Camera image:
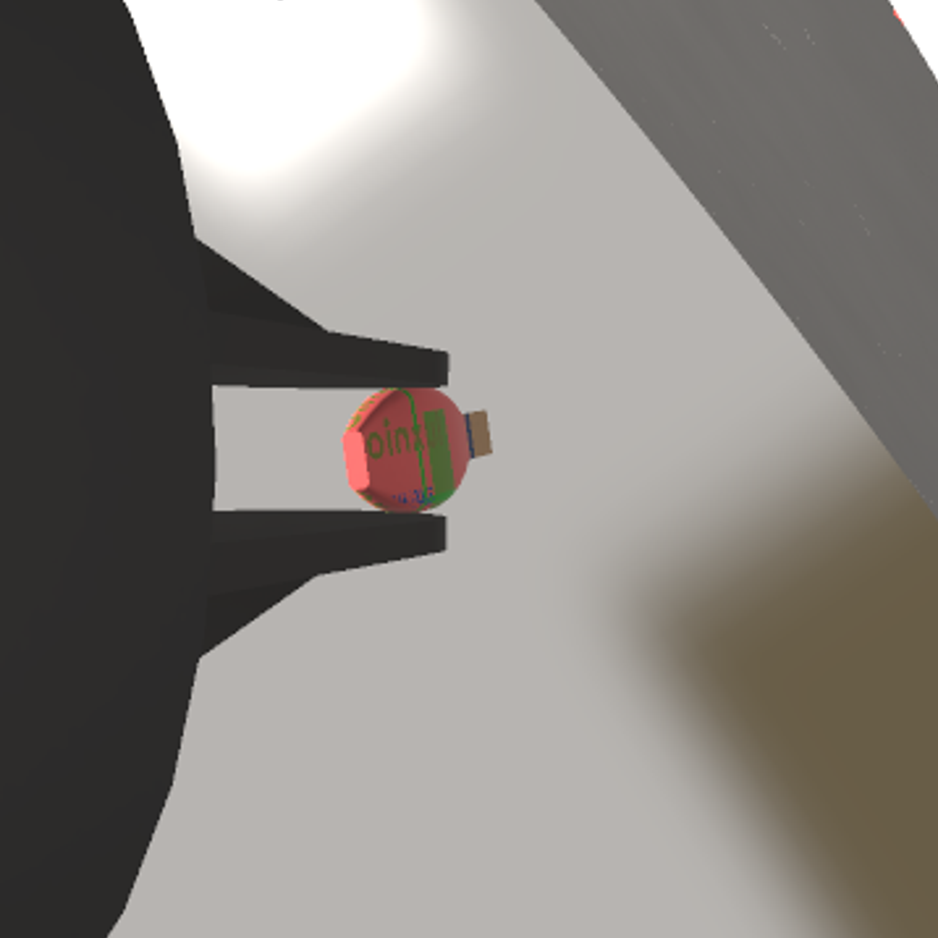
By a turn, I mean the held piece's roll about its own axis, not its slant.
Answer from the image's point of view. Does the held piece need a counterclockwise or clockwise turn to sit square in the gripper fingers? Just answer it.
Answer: clockwise
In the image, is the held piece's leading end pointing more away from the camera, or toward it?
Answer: away
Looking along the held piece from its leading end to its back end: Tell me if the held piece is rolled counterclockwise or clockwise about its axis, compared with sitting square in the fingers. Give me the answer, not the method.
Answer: clockwise
